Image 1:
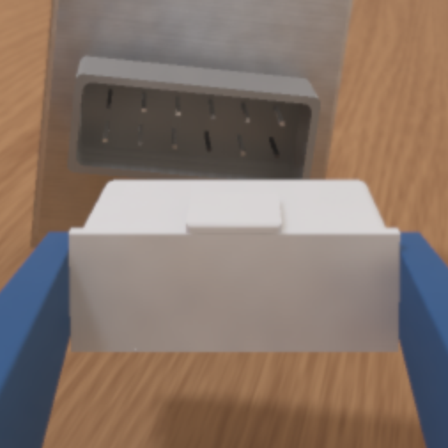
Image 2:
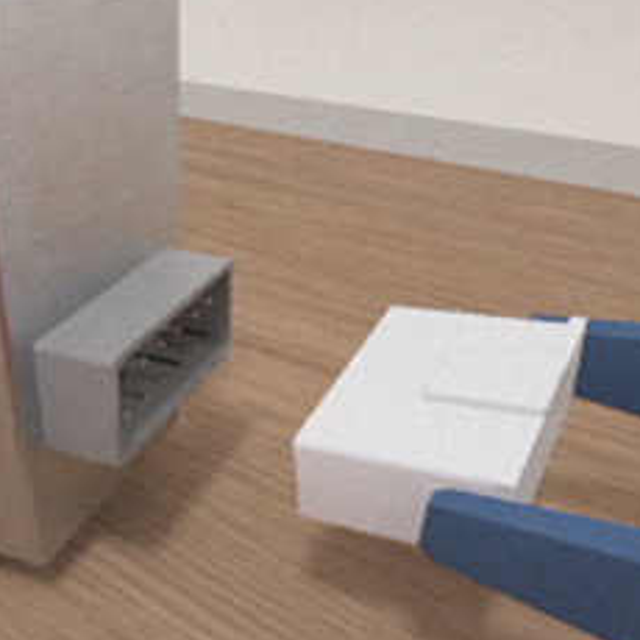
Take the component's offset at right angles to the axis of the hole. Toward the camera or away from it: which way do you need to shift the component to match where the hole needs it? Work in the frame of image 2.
Toward
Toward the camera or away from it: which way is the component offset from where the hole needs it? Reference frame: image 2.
Away
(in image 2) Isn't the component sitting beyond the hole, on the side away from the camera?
Yes
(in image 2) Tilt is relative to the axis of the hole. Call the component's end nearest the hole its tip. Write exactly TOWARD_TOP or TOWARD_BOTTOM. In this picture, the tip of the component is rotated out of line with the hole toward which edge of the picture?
TOWARD_BOTTOM
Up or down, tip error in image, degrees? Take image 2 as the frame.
Down 2.6°
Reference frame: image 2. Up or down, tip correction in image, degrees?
Up 2.6°
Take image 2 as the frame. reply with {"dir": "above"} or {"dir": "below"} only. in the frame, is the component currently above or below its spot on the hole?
{"dir": "below"}
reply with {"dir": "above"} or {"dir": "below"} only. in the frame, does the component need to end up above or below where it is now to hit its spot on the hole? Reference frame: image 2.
{"dir": "above"}
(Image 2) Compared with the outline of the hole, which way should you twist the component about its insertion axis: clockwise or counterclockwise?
Twist it clockwise.
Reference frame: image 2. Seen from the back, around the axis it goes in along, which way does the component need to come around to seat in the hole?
Clockwise
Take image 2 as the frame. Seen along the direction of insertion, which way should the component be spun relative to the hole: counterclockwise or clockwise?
It should be spun clockwise.
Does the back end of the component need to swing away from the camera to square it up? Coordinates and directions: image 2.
Yes
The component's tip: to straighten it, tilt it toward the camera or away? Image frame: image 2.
Toward, by 8.1°.
